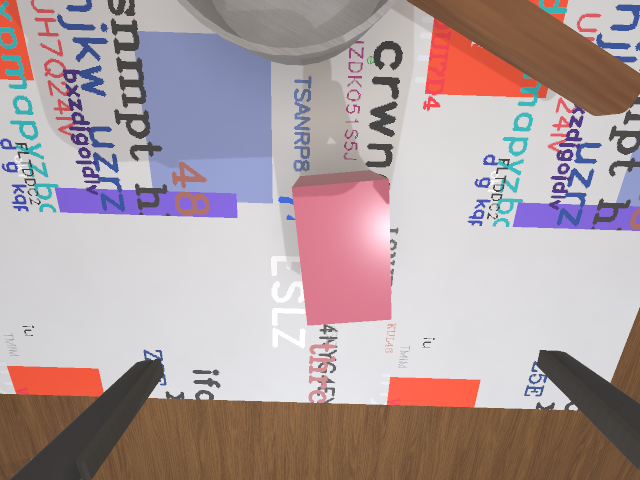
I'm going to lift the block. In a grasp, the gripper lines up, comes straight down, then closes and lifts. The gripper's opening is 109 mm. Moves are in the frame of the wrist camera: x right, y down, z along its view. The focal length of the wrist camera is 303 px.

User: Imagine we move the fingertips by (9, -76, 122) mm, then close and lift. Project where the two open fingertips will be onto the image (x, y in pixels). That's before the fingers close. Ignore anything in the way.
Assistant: (266, 184) and (423, 179)

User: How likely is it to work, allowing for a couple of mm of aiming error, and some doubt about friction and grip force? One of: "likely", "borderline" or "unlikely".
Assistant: likely
